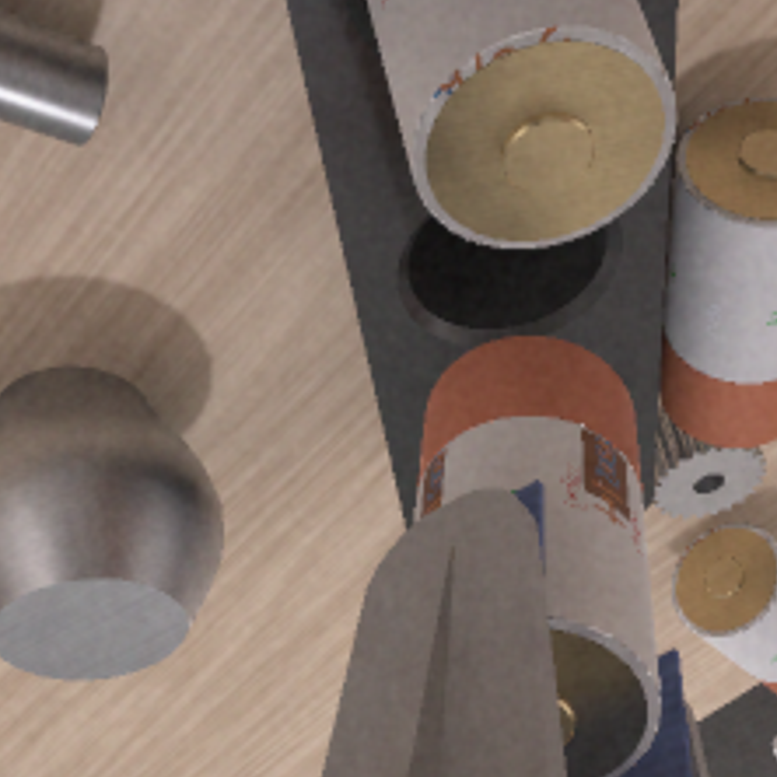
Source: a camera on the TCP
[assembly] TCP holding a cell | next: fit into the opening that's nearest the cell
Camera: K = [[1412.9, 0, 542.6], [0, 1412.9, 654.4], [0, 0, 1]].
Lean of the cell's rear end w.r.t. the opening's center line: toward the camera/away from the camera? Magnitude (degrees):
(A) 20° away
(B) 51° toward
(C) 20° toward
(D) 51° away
C
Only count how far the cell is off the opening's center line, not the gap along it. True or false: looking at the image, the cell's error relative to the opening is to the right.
False
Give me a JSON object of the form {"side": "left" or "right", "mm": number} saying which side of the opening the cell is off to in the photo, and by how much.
{"side": "left", "mm": 3.3}
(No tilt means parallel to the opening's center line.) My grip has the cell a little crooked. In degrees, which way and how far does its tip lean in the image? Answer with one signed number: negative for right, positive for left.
-9°
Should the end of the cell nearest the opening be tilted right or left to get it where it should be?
left
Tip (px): (530, 426)
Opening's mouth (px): (511, 266)
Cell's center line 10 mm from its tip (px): (529, 474)
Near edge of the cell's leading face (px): (509, 335)
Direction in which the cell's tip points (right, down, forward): [0.00, -0.68, 0.73]
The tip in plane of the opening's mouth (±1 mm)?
No
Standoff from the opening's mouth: 2.60 cm
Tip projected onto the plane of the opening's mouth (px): (486, 273)
